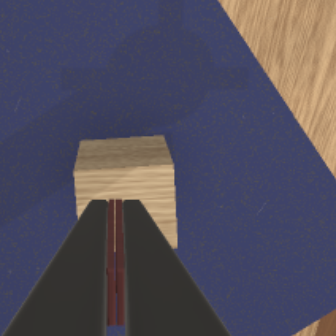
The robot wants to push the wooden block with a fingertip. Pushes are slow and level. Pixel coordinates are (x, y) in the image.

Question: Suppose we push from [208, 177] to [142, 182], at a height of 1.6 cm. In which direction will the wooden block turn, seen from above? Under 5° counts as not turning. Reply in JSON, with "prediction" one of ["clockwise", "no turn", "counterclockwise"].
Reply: {"prediction": "no turn"}

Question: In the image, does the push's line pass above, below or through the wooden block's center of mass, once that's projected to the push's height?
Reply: Through it

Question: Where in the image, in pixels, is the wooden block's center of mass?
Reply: [125, 190]
